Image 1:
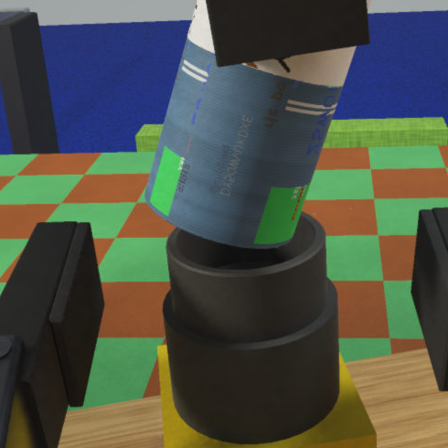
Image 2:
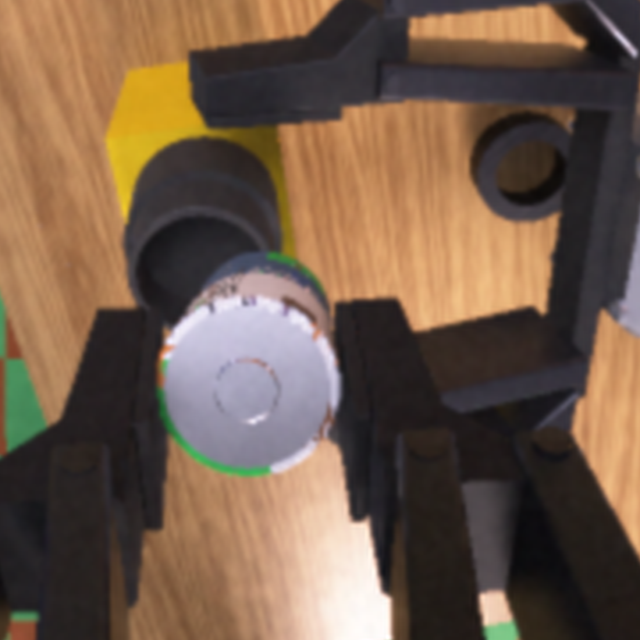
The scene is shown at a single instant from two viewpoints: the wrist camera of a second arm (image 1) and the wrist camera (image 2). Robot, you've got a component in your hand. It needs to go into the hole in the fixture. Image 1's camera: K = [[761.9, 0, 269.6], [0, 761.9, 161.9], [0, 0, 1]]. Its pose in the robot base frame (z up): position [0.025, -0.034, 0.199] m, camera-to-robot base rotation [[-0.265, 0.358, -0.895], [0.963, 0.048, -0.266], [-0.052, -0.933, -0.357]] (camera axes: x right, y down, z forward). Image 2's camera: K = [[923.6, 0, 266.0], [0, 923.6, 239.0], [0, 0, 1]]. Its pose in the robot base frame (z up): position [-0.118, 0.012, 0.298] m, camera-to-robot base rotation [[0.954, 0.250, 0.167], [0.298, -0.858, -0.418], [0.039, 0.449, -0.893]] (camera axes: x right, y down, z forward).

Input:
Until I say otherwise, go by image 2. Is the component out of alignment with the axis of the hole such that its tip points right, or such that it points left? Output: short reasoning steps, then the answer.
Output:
Tip at (264, 317)
50 mm back along its center line: (246, 388)
If it were straight, that would be at (276, 497)
The difference has a component of 29.4 px left
At about 7.0 px/mm, that's 29.4 / 7.0 = 4.2 mm
Its rear end leans asin(4.2 / 50) = 5° that way, so its tip points right
Answer: Right
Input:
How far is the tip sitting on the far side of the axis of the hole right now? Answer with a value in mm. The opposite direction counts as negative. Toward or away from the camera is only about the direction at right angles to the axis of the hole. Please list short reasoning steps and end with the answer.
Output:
Image 2: tip at (264, 317), hole at (201, 275)
Image 1: tip at (219, 214), hole at (245, 235)
Let g be the gap along the axis, d the offset away from image 2's camera, and s the offset to the right in image 2
s ≈ 12.2 mm
In image 2 it looks 7.6 mm out along the axis: 0.48 g + 0.87 d - 0.06 s = 7.6
In image 1 it looks 3.8 mm out along the axis: 0.9 g + 0.02 d - 0.44 s = 3.8
Solving: g = 10.1 mm, d = 4.0 mm
Answer: 4.0
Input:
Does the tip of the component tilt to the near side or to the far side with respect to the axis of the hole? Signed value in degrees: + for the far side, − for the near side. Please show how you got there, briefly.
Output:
If it were straight, the component would be seen about 32° from end-on
It's seen about 12° from end-on
Its rear end leans 32 - 12 = 20° to the near side, so its tip points to the far side
Answer: 20
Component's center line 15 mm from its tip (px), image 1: (244, 132)
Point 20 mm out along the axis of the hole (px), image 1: (238, 135)
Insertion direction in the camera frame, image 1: [0.05, 0.93, 0.36]
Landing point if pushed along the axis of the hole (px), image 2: (262, 291)
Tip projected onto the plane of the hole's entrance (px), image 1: (223, 268)
